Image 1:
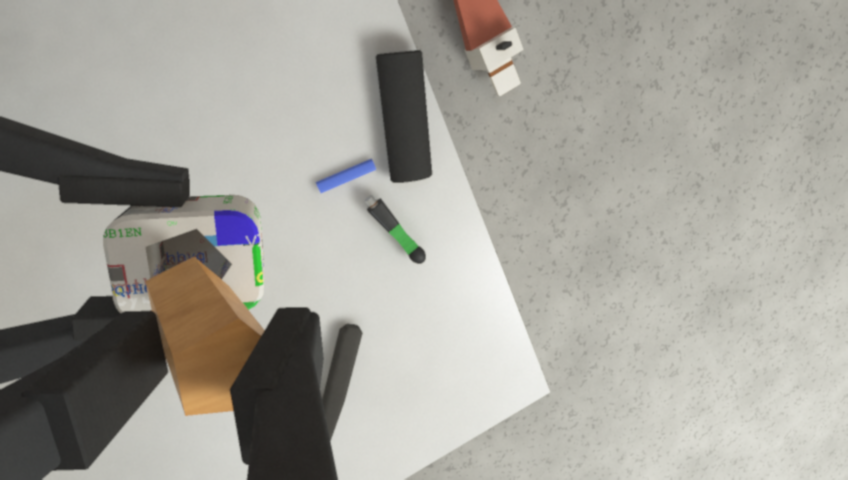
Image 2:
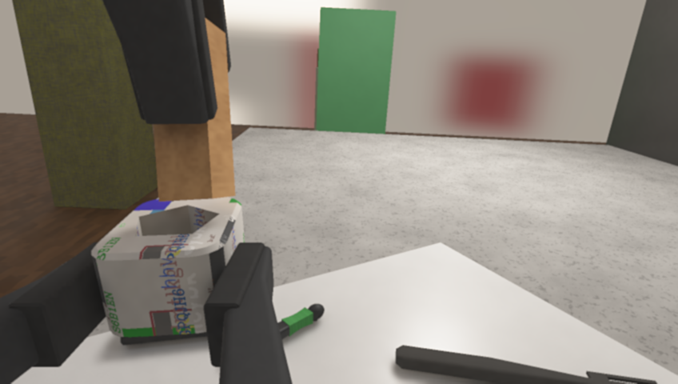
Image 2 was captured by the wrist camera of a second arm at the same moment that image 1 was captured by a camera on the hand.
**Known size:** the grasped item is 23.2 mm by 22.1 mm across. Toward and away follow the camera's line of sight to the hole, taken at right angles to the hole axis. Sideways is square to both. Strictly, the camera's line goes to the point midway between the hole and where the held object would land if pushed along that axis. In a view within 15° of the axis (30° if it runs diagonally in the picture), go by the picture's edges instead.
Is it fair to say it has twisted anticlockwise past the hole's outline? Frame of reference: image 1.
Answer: Yes
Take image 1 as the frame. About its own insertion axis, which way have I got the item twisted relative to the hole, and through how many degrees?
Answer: Counterclockwise, through 2 degrees.
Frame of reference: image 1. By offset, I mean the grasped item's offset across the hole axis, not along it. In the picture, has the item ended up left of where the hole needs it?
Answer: No
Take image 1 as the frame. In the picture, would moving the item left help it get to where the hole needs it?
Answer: Yes
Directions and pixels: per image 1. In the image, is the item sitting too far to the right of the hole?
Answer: Yes
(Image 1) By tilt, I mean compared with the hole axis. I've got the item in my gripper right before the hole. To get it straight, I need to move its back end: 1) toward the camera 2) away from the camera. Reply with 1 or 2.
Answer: 2
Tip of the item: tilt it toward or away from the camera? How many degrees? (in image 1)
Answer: Toward, 9°
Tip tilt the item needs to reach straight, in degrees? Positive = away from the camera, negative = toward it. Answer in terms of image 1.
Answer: -9°
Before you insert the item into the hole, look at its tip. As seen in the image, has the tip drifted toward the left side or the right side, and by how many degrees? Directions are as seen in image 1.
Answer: The left side, 15 degrees
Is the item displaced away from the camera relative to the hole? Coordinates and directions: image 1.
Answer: Yes
